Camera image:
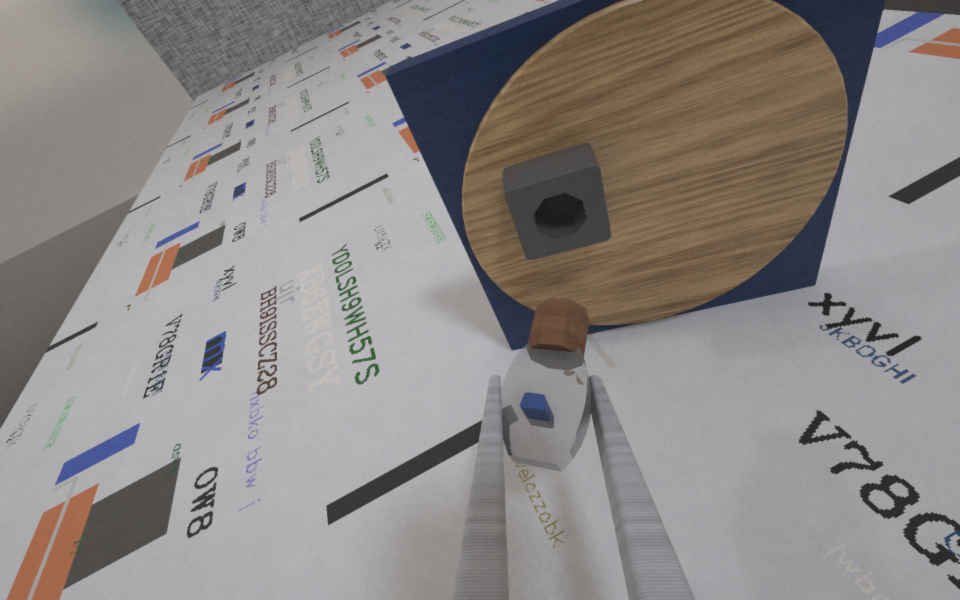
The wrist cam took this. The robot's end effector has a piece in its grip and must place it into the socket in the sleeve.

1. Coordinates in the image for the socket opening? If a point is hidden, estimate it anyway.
[559, 217]
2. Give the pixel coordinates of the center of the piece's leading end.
[563, 311]
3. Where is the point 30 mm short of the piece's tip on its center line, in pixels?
[541, 426]
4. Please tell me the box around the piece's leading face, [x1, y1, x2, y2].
[538, 298, 587, 324]
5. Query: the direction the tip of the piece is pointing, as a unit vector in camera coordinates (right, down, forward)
[0.25, -0.82, 0.51]
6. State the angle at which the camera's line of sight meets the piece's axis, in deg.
58°
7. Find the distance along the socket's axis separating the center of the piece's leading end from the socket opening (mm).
28 mm
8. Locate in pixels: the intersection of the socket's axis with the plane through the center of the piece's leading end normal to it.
[574, 282]
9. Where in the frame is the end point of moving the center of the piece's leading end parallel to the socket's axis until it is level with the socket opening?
[550, 245]
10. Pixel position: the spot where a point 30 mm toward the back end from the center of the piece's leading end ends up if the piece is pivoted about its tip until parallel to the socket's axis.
[582, 416]
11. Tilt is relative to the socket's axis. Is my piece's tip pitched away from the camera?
No.
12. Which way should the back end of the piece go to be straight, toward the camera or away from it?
Toward the camera, by 9°.
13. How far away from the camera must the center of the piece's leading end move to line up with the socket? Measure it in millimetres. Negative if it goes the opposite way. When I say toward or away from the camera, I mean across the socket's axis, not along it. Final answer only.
-9
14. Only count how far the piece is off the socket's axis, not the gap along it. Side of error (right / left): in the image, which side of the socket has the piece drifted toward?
Left
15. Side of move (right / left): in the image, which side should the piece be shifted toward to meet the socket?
Right
